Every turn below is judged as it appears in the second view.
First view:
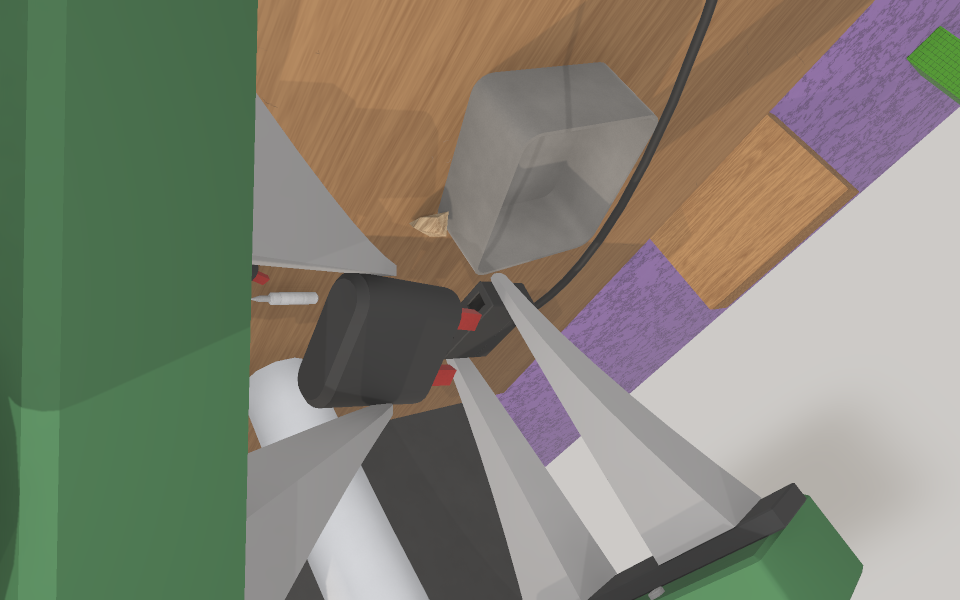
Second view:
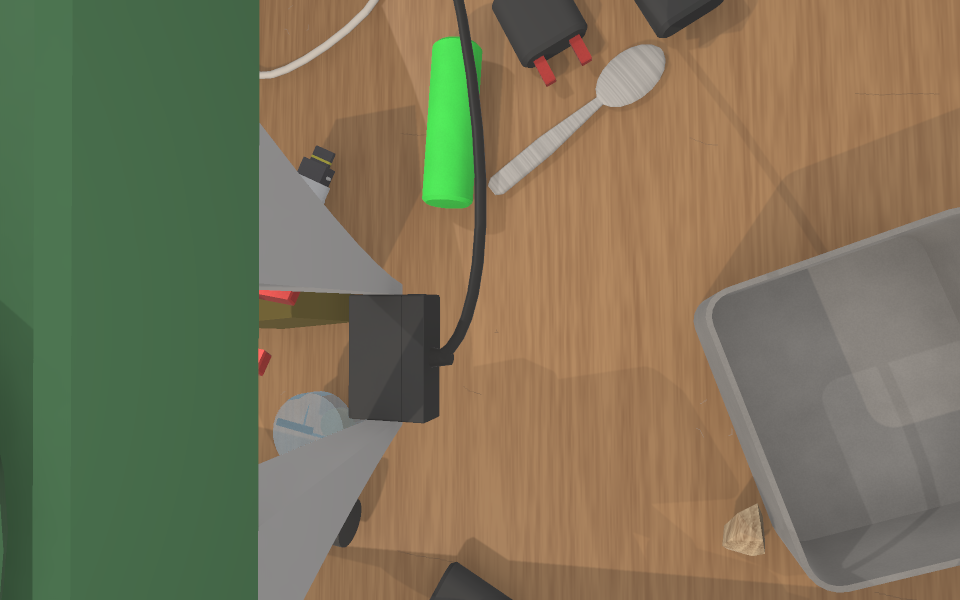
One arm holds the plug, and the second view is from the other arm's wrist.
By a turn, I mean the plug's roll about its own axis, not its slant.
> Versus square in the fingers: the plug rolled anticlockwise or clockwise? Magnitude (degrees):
anticlockwise, 25°
